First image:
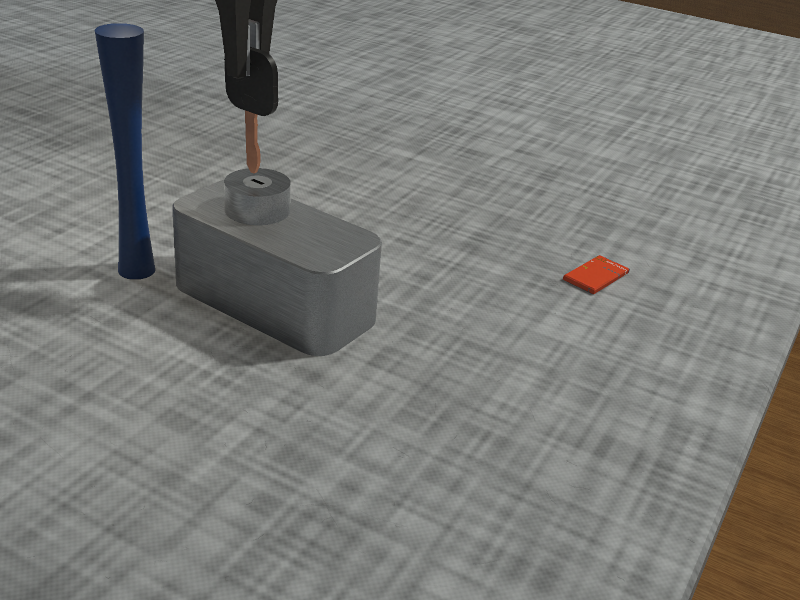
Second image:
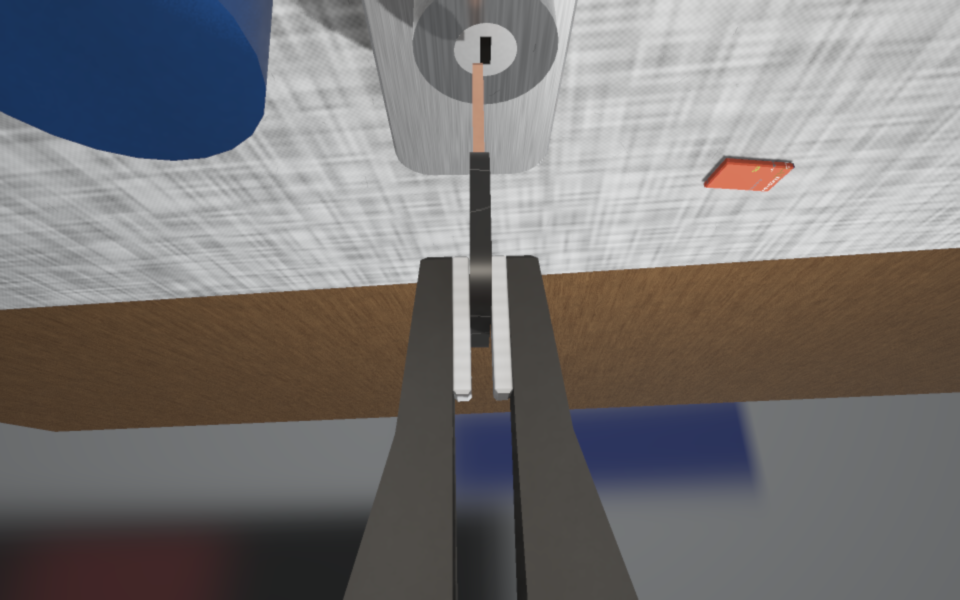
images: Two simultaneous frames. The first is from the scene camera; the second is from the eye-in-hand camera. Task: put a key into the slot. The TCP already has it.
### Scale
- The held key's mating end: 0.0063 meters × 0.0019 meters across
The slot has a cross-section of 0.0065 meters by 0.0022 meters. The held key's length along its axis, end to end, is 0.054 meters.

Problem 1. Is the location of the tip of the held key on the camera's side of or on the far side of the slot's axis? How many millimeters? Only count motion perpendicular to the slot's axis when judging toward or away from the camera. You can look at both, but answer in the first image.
camera's side, 0.9 mm
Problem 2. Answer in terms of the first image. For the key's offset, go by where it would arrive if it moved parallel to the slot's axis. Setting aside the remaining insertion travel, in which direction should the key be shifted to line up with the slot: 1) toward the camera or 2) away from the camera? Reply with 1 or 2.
2
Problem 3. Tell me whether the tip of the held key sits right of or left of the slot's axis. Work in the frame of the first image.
left
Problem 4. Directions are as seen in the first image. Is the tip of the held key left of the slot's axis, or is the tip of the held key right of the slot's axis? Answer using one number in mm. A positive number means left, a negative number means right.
1.5
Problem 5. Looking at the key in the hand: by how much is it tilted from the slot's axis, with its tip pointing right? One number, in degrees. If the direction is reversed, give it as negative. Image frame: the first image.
2
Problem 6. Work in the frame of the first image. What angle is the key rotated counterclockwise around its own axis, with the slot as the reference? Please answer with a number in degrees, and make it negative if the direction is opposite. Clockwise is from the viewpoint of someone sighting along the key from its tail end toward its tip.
0
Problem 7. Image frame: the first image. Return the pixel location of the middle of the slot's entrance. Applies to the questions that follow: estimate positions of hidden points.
(257, 181)
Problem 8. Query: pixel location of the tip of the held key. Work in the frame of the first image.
(253, 172)
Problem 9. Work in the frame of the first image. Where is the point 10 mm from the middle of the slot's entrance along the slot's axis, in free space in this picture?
(257, 160)
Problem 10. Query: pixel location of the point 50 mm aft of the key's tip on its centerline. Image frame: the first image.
(250, 57)
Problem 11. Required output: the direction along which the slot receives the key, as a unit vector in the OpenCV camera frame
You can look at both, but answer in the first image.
[-0.08, 0.85, 0.53]
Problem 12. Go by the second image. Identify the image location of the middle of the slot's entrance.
(485, 50)
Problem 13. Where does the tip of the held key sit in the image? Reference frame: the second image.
(477, 67)
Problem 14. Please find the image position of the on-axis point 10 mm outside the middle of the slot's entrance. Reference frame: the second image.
(487, 89)
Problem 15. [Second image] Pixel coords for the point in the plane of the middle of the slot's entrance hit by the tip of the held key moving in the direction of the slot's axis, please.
(476, 48)
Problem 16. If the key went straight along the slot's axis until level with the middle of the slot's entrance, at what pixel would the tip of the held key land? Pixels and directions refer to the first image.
(253, 182)
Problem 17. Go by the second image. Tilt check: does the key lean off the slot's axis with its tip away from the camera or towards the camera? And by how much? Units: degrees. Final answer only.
away, 1°
